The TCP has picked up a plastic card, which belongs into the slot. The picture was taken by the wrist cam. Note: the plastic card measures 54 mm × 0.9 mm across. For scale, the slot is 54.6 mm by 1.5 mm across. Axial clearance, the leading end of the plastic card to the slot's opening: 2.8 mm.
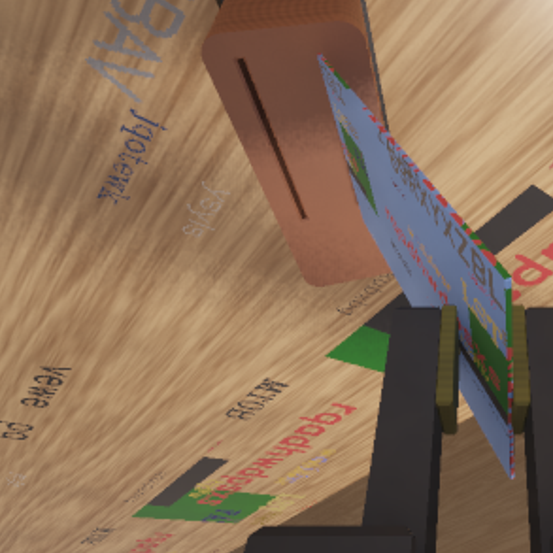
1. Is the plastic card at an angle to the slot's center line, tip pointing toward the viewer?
no
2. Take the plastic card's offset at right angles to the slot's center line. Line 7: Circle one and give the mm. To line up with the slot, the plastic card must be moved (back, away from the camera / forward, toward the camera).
Back, away from the camera, 5 mm
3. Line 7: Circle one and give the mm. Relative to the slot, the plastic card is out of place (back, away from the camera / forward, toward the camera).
Forward, toward the camera, 5 mm
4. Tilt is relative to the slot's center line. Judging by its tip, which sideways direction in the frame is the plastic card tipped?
Left
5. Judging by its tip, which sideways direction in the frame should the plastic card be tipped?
Right
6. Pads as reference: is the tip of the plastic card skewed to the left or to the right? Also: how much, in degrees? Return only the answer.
30° left
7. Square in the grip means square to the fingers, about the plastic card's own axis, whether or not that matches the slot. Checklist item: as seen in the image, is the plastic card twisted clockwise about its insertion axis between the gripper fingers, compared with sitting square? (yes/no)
No
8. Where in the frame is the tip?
(344, 147)
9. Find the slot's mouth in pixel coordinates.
(276, 151)
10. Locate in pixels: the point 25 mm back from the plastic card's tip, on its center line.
(373, 192)
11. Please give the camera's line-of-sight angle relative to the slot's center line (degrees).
37
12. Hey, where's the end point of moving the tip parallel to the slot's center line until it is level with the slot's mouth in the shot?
(344, 141)
